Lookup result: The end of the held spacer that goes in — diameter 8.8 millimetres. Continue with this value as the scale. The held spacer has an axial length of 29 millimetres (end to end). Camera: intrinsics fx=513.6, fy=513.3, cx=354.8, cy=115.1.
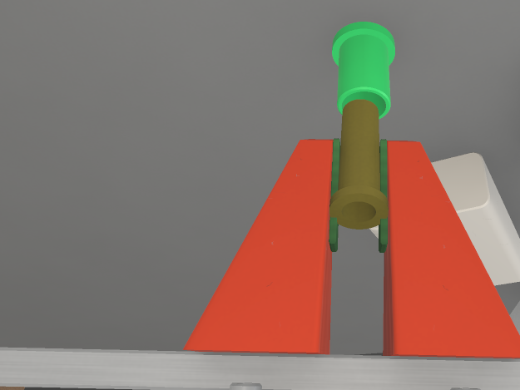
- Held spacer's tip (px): [360, 112]
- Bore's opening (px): [363, 106]
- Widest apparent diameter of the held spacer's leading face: 36 px
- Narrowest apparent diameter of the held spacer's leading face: 27 px
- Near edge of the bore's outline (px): [363, 91]
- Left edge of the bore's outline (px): [341, 106]
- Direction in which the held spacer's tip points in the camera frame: [0.02, -0.68, 0.73]
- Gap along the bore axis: 0.62 cm
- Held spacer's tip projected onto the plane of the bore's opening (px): [360, 93]
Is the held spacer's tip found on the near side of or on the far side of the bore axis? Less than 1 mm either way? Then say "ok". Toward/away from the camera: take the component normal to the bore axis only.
Near side
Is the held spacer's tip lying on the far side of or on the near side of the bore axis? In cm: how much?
Near side, 0.48 cm
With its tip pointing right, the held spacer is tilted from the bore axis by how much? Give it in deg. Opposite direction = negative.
1
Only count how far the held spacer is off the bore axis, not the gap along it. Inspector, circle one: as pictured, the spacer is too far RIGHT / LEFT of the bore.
Left
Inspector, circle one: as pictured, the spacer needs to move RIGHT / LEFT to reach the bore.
Right
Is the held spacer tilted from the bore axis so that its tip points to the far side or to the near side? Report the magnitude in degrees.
Far side, 7°
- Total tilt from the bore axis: 7°
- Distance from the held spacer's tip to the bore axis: 0.49 cm
